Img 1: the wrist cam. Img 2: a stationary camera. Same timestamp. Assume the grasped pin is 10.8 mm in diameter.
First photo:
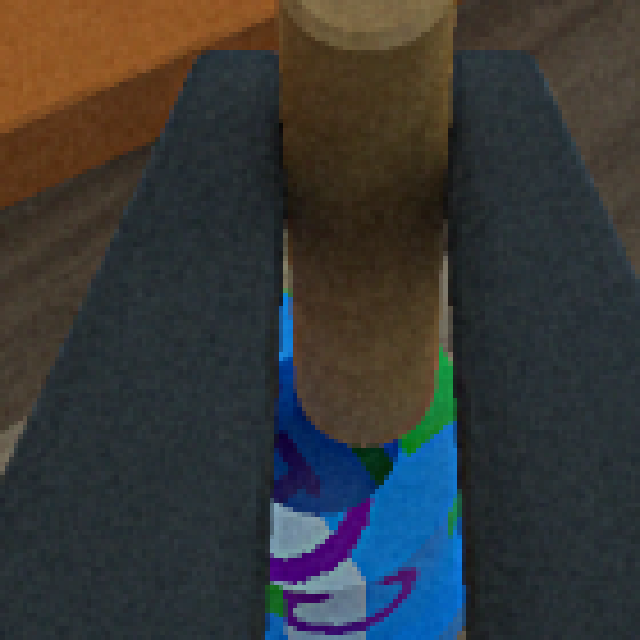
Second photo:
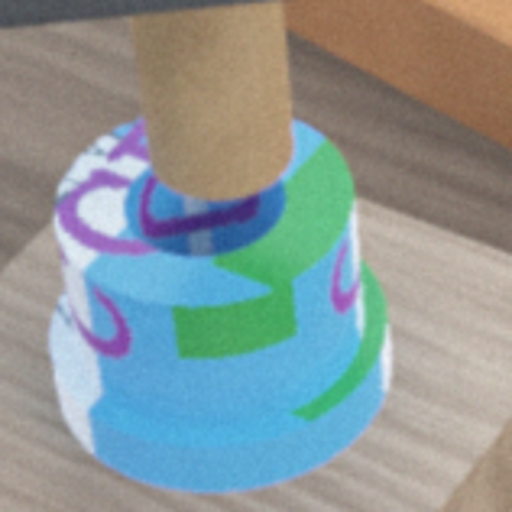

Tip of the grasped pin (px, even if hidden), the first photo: (365, 377)
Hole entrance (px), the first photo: (320, 429)
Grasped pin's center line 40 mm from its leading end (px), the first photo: (365, 82)
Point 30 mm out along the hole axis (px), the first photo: (314, 230)
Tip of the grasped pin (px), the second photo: (222, 159)
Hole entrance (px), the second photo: (204, 201)
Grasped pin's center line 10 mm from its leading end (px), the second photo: (210, 53)
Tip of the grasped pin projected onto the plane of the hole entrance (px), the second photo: (230, 226)
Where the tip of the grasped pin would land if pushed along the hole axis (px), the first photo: (365, 418)

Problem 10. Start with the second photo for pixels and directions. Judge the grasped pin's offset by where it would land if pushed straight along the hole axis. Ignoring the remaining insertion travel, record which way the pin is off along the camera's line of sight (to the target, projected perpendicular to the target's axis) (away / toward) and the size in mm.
Toward, 3.2 mm

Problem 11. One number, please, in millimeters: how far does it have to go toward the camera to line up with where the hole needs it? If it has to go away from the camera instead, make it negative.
-3.2 mm

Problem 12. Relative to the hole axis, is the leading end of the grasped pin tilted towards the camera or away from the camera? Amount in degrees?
0°

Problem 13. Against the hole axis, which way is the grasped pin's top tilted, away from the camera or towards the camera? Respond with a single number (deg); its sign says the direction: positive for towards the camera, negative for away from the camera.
0

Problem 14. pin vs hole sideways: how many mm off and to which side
1.7 mm, right

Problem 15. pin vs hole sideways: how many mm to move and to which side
1.7 mm, left
